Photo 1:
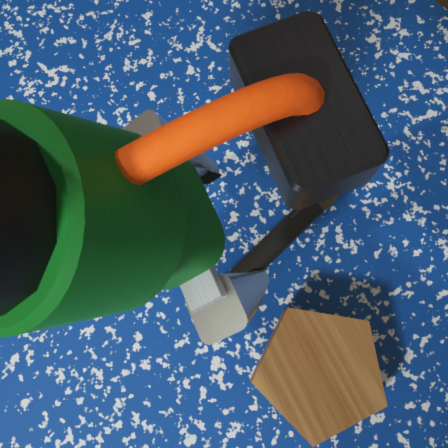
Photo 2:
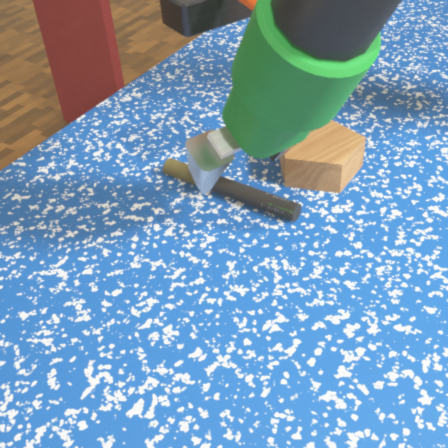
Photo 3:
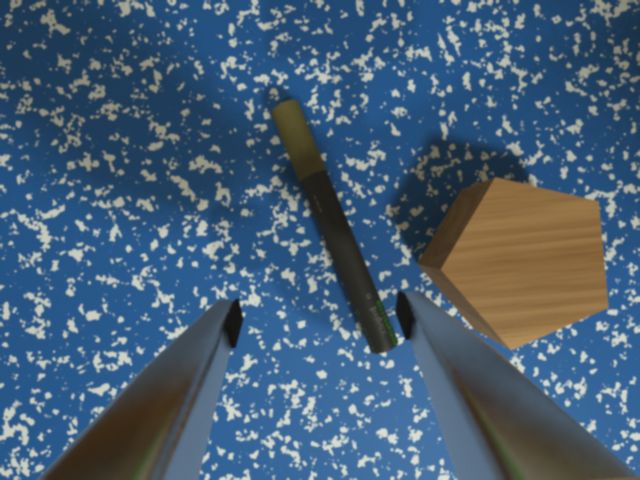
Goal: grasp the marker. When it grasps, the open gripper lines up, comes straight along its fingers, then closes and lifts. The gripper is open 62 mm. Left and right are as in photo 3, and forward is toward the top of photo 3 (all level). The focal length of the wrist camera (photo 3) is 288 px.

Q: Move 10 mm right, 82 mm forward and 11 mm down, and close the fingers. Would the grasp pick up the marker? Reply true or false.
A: false

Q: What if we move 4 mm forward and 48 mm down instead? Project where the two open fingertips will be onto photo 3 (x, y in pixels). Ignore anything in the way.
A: (263, 282) and (372, 277)

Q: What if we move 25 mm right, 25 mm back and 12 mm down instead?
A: (306, 358) and (445, 351)

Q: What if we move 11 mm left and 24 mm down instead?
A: (231, 296) and (359, 291)

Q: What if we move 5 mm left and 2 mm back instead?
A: (229, 314) and (383, 306)
